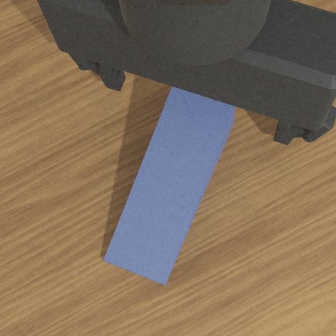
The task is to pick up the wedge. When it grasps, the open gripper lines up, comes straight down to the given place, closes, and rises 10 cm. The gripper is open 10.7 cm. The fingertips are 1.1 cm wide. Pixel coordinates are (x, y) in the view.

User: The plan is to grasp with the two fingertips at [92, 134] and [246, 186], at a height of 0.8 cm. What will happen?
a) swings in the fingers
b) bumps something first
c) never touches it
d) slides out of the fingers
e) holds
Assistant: e
